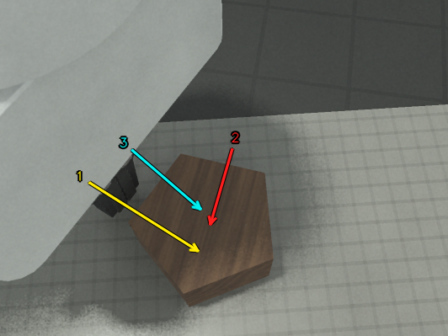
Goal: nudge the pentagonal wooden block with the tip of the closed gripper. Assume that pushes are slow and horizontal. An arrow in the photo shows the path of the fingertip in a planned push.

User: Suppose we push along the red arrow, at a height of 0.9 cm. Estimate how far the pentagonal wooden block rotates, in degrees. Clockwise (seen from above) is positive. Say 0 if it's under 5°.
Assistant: 0
